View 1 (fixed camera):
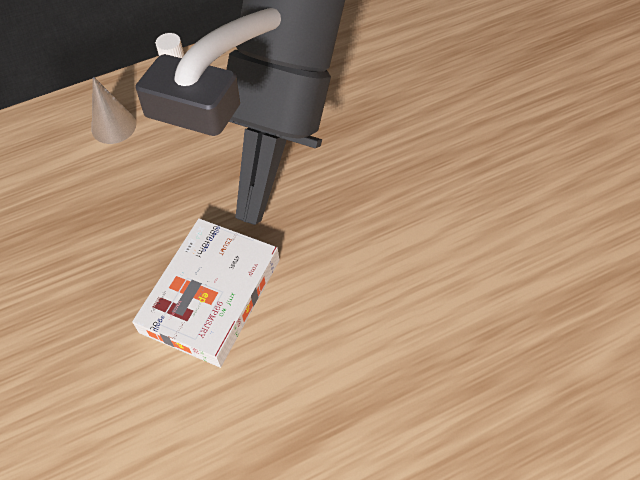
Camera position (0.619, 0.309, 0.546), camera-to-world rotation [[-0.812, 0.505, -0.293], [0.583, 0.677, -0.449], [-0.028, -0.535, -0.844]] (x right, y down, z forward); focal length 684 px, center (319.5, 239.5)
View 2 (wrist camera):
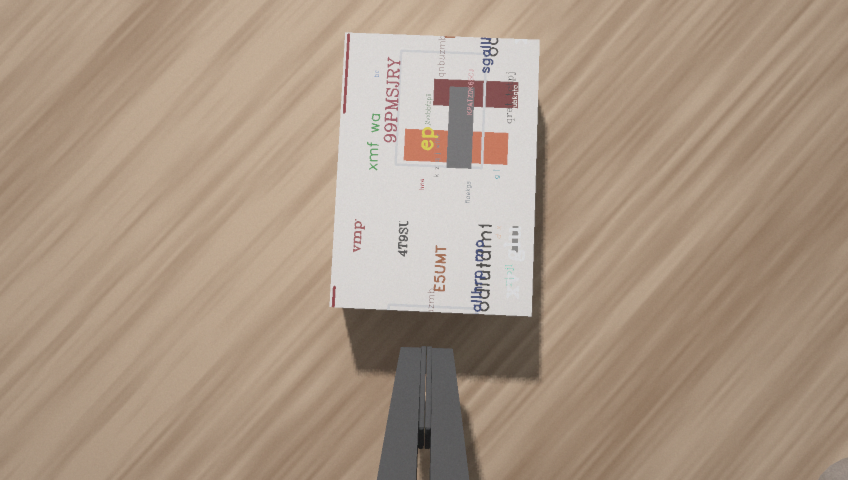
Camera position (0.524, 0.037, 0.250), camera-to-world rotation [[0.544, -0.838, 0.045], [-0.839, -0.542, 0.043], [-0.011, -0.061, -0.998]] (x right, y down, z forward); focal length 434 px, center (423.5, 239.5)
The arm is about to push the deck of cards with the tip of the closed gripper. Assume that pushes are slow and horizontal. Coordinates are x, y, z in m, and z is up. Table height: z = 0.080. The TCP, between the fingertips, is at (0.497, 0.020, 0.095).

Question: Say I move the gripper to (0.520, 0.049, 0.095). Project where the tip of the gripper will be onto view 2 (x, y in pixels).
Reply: (393, 260)

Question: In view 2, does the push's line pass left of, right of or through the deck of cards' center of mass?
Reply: Left of it

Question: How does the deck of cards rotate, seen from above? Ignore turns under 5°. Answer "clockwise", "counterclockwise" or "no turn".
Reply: clockwise

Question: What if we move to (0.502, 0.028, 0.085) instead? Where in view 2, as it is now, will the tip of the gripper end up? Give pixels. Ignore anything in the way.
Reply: (415, 329)

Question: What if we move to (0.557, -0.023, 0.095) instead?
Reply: (620, 282)

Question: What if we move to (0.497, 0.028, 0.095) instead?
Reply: (408, 344)
